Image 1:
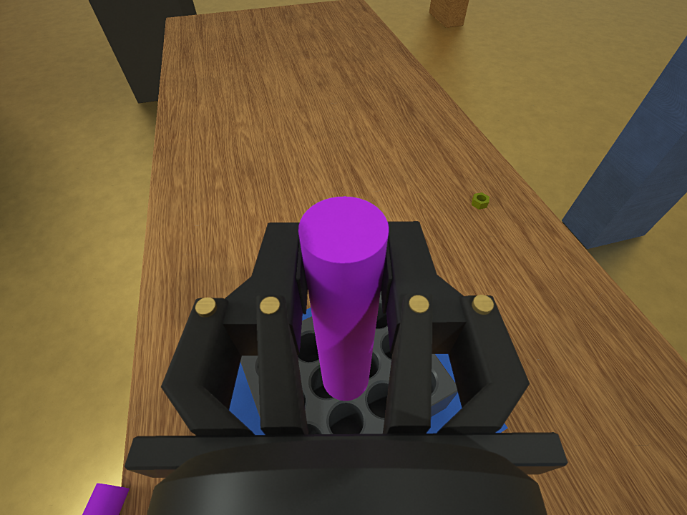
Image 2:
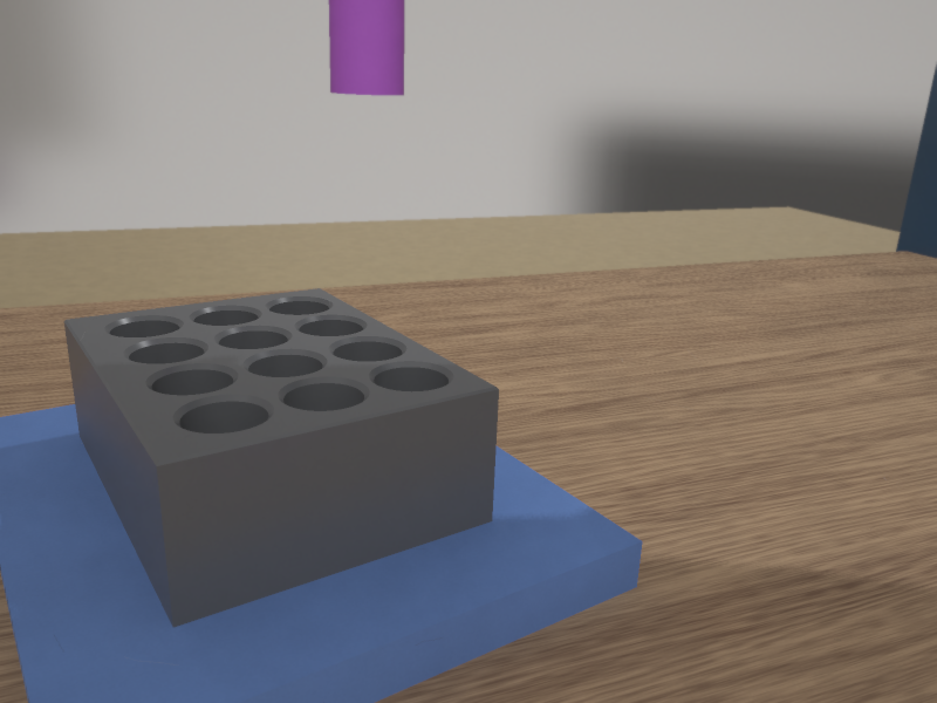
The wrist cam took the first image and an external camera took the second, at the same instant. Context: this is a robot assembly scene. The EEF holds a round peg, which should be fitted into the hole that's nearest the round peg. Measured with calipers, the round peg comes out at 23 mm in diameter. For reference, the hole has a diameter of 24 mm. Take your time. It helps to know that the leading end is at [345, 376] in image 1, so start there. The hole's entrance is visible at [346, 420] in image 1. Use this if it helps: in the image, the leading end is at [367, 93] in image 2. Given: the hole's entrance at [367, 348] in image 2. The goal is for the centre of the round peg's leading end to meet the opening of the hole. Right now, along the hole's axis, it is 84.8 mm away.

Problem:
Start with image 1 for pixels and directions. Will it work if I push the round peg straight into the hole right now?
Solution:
Yes. It's lined up and straight, so slide it straight in.
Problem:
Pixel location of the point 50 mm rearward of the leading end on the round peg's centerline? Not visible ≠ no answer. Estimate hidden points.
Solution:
[344, 331]
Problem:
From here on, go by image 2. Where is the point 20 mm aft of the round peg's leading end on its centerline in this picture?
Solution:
[367, 25]
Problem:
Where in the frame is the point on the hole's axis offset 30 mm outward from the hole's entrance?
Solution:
[367, 264]
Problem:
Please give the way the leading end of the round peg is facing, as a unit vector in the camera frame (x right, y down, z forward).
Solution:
[-0.04, 0.94, 0.33]
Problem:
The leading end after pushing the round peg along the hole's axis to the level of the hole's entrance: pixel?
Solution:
[368, 348]
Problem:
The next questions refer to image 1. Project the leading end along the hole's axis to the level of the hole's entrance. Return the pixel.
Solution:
[345, 420]
